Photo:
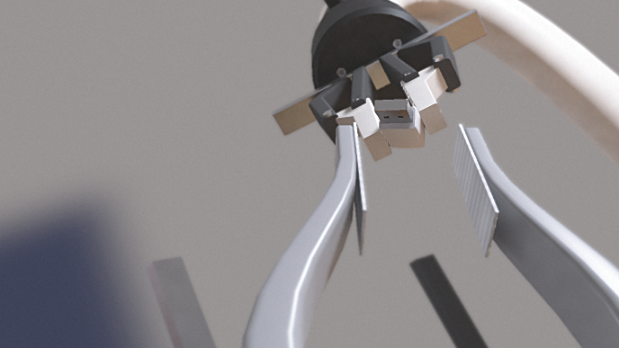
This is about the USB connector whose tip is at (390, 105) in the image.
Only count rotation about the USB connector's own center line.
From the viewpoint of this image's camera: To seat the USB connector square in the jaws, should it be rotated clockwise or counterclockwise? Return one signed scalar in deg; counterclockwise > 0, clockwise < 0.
+27
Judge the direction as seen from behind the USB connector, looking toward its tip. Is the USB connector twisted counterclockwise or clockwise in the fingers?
Counterclockwise
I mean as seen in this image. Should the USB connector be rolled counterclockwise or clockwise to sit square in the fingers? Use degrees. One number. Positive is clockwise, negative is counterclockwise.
-27
